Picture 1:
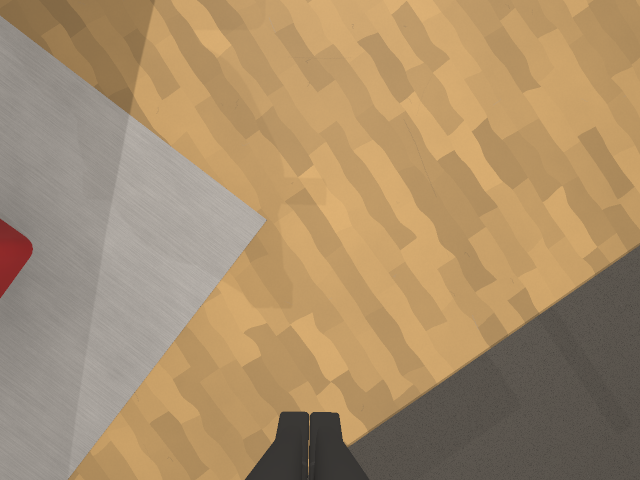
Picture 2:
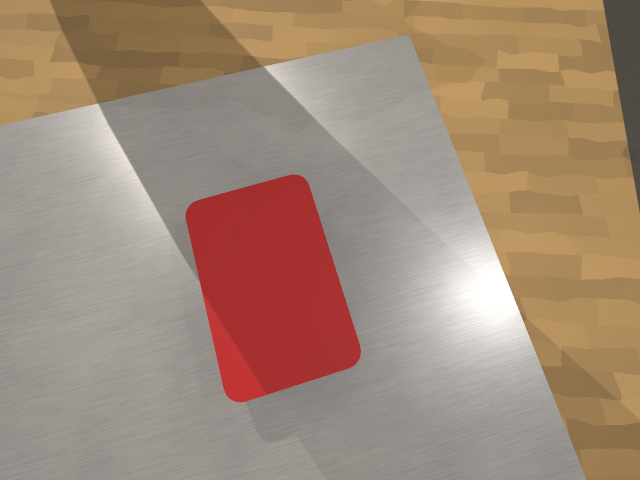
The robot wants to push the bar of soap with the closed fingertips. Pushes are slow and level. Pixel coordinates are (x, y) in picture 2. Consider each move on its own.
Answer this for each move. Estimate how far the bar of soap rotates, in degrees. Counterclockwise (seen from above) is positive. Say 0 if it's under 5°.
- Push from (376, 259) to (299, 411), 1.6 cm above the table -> -30
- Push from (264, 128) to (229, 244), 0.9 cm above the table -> 22
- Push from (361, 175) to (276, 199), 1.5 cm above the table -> 22
